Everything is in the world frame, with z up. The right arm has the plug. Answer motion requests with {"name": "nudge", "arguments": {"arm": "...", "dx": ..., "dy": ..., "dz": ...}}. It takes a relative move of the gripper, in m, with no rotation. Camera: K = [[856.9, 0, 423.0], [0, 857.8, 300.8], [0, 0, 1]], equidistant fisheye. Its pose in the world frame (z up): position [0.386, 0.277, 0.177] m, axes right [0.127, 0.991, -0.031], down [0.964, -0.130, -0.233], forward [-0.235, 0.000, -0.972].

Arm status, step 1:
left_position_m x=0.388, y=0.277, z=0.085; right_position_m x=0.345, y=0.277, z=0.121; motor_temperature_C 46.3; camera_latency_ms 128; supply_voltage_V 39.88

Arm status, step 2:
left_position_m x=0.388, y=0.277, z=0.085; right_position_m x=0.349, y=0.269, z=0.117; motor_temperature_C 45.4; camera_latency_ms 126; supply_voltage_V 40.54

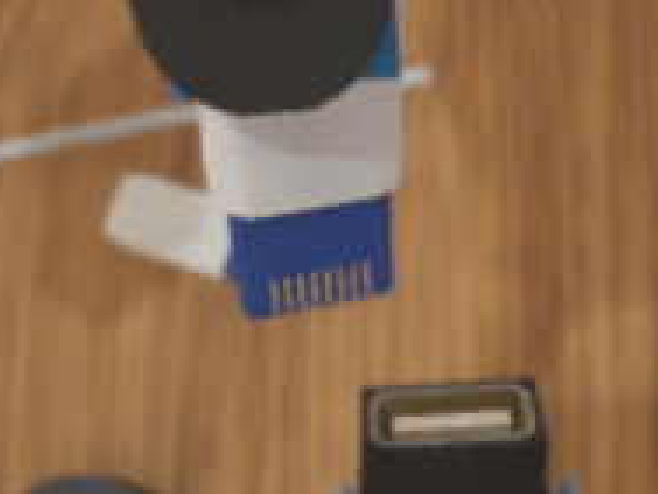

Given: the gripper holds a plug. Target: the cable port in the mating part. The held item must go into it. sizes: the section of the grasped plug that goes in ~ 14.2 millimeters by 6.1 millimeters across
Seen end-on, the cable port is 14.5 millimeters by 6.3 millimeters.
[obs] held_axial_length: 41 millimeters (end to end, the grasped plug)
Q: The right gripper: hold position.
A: {"name": "nudge", "arguments": {"arm": "right", "dx": 0.000, "dy": 0.000, "dz": 0.000}}

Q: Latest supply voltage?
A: 40.54 V

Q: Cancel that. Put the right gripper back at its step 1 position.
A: {"name": "nudge", "arguments": {"arm": "right", "dx": -0.004, "dy": 0.008, "dz": 0.004}}
